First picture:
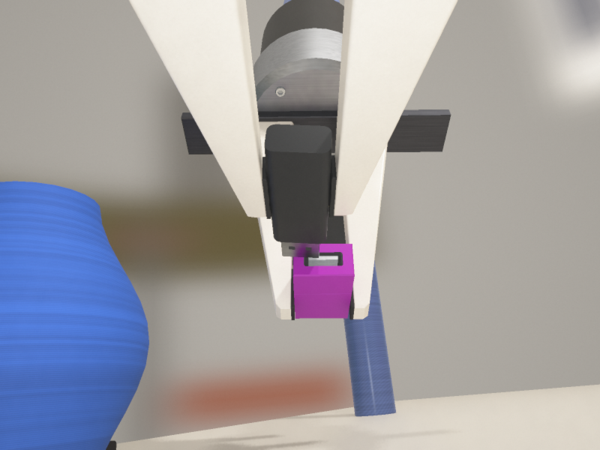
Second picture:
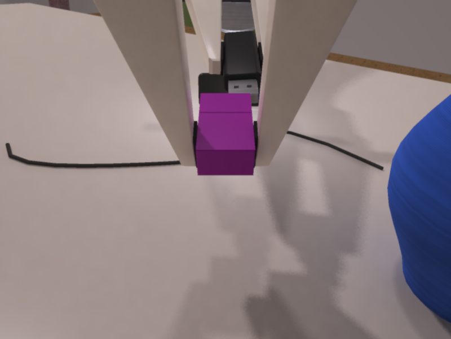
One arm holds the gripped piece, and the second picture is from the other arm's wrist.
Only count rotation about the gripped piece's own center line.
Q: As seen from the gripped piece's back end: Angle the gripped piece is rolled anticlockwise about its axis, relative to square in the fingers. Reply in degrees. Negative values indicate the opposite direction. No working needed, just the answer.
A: -5
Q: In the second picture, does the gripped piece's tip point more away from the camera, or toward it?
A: toward
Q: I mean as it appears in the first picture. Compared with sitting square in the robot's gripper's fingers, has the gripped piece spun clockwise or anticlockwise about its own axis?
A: clockwise
